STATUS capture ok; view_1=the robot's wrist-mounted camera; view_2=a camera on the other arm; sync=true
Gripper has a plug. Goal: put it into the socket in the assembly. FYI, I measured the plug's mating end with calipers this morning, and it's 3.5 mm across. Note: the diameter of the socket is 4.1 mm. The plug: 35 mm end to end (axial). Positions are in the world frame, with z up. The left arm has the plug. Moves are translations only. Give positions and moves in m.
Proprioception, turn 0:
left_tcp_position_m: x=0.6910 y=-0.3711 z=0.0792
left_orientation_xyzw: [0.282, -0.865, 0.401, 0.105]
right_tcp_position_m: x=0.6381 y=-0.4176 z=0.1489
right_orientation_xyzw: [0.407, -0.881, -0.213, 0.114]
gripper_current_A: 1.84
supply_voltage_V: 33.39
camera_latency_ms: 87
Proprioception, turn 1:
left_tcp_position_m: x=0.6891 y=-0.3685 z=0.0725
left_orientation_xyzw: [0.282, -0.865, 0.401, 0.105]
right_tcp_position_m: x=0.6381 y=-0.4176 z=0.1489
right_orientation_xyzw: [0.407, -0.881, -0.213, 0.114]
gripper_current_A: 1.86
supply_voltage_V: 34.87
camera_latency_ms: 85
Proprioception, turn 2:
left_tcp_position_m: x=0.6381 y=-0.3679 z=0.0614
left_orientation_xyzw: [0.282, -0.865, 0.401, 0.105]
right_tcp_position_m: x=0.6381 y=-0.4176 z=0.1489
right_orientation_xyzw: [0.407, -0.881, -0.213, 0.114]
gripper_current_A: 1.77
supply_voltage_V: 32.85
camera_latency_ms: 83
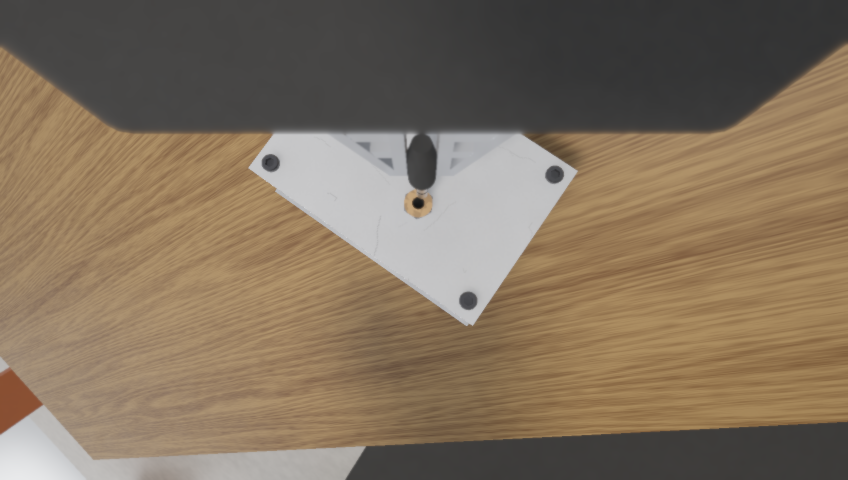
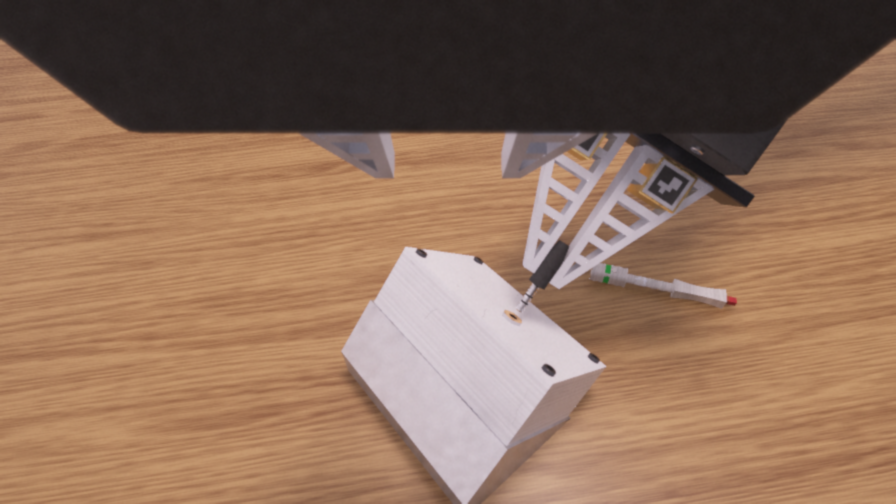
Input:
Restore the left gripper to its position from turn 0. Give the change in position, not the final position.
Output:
x=0.0529 y=-0.0032 z=0.0178
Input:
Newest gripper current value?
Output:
1.77 A
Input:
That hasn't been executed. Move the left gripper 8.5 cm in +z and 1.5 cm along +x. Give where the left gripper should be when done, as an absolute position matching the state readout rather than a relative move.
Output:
x=0.6531 y=-0.3679 z=0.1464
